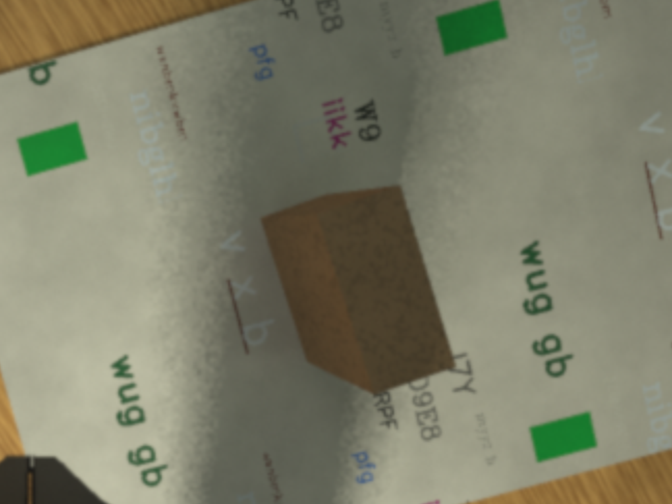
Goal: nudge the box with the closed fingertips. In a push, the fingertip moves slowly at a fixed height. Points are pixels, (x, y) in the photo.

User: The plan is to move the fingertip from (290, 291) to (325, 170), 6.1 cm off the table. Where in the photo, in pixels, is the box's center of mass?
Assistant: (347, 284)

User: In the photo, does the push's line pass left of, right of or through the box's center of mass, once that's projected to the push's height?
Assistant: Left of it

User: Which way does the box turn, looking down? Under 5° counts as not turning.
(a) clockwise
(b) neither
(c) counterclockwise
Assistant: a
